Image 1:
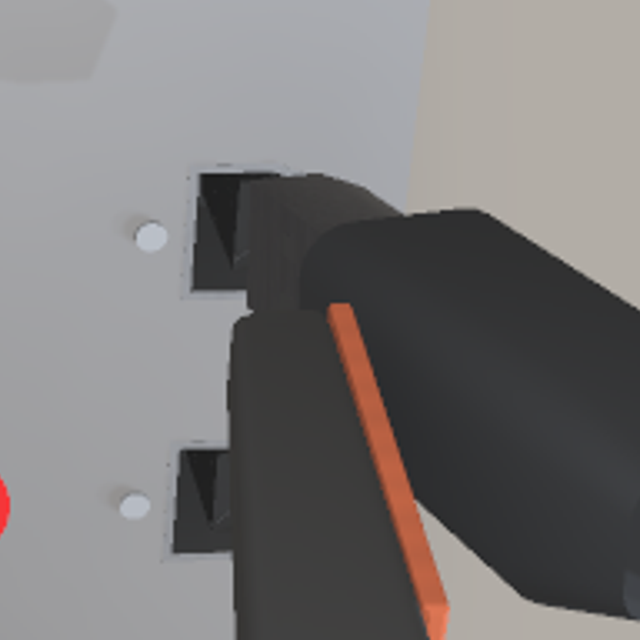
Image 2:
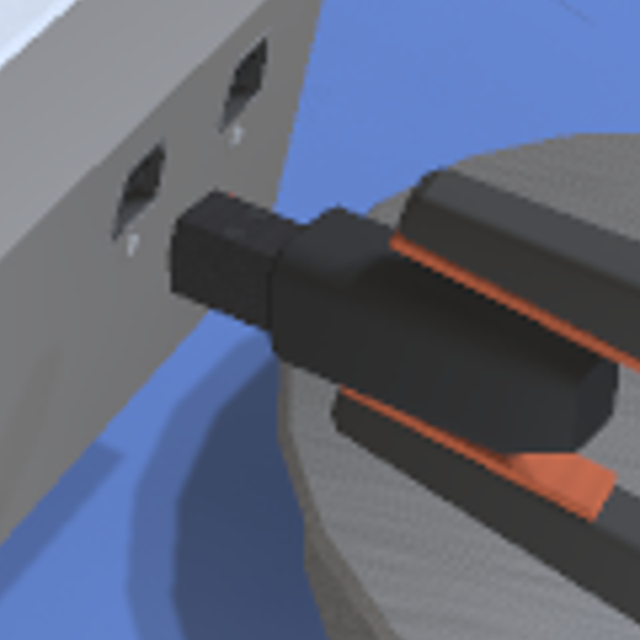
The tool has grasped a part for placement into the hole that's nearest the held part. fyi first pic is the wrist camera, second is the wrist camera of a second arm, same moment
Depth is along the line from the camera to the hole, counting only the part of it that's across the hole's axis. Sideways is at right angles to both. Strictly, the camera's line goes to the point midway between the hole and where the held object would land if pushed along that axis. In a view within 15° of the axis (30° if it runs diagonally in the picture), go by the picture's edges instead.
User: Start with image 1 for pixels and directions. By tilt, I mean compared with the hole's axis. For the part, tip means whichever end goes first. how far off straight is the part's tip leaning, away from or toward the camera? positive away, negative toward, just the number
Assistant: +2°
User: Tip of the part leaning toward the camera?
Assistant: No
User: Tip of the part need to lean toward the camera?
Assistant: Yes
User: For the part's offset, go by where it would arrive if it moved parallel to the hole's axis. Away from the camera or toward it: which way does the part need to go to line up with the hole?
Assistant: away
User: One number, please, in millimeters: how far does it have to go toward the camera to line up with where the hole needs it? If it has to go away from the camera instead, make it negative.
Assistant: -3.0 mm
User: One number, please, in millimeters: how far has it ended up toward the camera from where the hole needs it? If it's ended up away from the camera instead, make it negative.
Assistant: +3.0 mm
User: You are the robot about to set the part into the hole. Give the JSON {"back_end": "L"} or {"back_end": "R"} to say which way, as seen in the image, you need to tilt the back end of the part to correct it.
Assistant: {"back_end": "L"}
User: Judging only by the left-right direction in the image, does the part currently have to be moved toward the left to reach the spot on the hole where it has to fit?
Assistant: Yes
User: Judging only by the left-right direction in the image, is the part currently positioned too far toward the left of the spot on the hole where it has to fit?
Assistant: No
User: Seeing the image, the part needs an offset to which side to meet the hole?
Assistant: The left
